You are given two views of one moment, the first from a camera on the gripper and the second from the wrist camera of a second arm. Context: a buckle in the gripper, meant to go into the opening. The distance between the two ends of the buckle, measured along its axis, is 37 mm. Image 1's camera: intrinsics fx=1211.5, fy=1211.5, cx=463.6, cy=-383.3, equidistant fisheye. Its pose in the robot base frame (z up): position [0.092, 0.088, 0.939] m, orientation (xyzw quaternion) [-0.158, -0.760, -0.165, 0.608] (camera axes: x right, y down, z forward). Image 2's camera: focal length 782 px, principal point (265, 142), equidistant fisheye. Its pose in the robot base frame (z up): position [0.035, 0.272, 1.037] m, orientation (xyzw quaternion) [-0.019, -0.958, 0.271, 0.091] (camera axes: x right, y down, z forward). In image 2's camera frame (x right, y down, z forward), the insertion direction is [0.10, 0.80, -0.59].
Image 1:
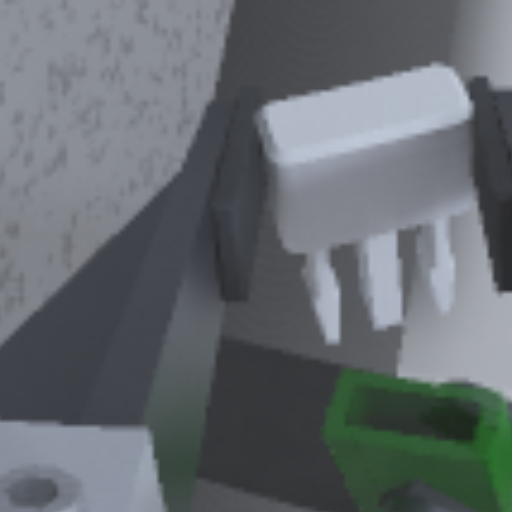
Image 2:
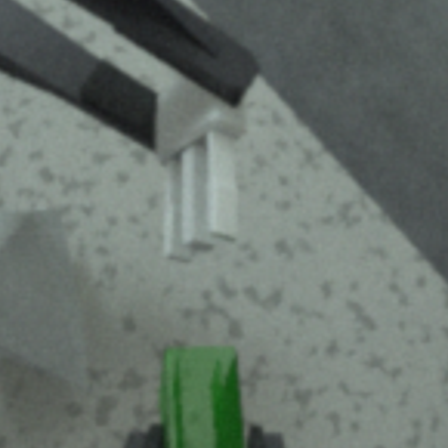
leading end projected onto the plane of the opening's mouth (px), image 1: (413, 398)
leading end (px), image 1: (382, 310)
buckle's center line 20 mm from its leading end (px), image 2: (199, 151)
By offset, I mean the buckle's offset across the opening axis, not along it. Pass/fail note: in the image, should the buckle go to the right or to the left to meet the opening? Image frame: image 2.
To the left
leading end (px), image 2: (199, 248)
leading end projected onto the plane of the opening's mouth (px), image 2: (208, 370)
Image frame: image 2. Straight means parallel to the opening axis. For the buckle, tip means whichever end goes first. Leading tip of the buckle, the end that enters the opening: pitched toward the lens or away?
Away
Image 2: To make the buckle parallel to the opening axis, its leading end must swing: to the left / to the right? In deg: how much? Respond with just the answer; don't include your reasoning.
3° right
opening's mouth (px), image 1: (412, 413)
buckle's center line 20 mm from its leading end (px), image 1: (372, 210)
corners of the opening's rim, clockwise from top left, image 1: (353, 383), (484, 401), (473, 443), (340, 423)
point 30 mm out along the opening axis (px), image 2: (185, 215)
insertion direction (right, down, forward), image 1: [0.12, 0.90, 0.42]
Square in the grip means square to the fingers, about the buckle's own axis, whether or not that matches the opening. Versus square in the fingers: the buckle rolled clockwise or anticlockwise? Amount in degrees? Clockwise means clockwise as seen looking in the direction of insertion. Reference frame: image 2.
15° anticlockwise
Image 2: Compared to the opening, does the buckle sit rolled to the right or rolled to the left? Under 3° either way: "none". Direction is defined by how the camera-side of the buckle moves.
right
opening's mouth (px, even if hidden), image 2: (195, 370)
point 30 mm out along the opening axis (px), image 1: (370, 296)
